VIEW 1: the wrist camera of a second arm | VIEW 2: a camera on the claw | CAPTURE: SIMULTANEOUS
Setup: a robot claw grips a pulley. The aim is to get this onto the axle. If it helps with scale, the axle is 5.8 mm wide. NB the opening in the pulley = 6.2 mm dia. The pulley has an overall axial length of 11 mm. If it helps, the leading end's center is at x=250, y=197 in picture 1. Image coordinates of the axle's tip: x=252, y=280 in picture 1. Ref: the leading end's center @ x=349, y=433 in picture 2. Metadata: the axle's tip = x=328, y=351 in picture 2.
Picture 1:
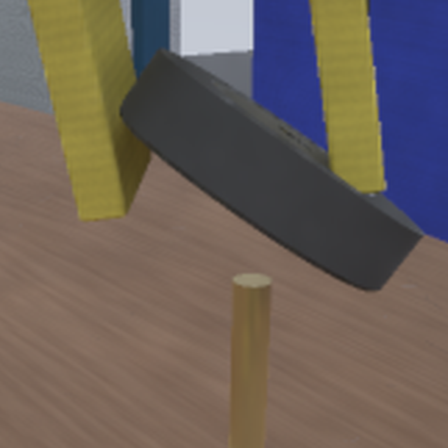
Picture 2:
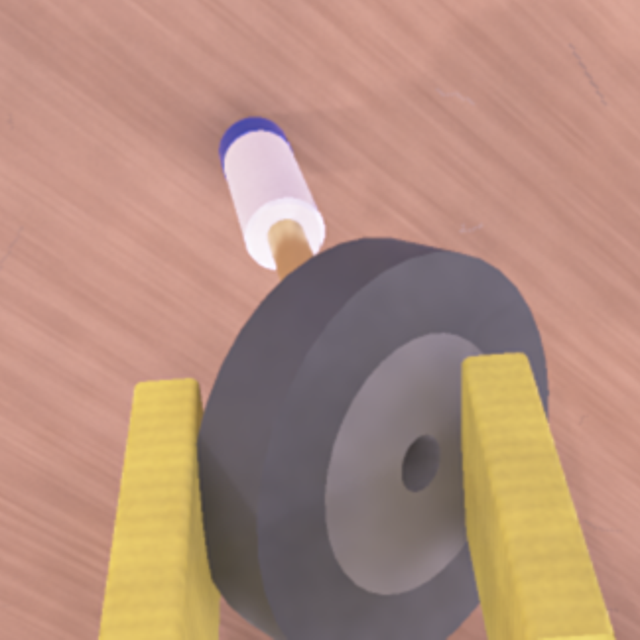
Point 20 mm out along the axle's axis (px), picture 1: x=255, y=150
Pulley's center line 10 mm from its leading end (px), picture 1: x=291, y=142
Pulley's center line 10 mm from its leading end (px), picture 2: x=415, y=461
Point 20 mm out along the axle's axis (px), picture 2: x=365, y=451
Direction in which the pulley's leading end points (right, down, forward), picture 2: [-0.67, -0.11, 0.74]
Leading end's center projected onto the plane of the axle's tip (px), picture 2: x=326, y=368
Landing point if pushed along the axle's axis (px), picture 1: x=247, y=285

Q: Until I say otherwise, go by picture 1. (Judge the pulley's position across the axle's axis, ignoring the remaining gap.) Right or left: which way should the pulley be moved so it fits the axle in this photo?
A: right

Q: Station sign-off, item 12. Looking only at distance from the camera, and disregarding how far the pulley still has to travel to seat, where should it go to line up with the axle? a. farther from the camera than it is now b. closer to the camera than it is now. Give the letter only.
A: a

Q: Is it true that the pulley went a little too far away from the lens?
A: No

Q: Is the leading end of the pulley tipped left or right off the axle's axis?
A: Left

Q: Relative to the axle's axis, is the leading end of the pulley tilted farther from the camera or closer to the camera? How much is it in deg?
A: Closer, 7°

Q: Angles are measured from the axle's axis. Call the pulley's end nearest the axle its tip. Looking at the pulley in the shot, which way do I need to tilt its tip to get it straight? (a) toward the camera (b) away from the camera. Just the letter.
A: b

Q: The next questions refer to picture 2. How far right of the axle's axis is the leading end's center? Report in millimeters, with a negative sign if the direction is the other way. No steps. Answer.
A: -1.0

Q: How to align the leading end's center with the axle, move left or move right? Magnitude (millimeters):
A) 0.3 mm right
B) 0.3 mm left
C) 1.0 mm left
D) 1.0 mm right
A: D
